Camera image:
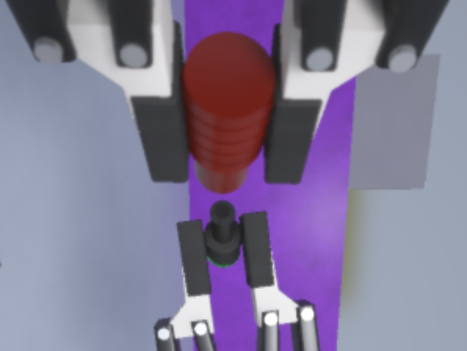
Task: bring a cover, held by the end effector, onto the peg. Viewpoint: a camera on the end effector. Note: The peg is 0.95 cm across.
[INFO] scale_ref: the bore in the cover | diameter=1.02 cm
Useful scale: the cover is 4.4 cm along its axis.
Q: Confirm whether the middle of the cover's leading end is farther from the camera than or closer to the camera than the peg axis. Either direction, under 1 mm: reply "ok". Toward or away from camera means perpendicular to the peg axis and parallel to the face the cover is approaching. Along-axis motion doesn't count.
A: farther

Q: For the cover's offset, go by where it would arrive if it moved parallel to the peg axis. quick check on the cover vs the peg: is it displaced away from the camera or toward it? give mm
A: away from the camera, 4 mm

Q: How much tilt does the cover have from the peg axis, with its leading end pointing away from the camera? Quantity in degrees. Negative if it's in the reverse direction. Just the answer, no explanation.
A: 0

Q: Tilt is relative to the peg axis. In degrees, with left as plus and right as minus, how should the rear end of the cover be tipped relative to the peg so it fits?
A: +3°

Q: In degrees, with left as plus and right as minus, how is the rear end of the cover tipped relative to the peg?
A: -3°

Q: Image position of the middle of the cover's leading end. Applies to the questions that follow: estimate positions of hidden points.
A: (221, 168)

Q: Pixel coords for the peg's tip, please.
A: (222, 210)

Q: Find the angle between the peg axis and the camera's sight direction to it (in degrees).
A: 20

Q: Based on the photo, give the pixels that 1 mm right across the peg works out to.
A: 2.8

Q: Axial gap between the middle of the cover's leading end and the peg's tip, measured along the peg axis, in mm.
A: 25 mm

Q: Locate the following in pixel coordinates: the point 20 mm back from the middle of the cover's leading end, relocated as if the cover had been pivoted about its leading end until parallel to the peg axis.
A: (220, 134)

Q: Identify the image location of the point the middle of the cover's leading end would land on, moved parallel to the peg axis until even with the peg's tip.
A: (222, 199)
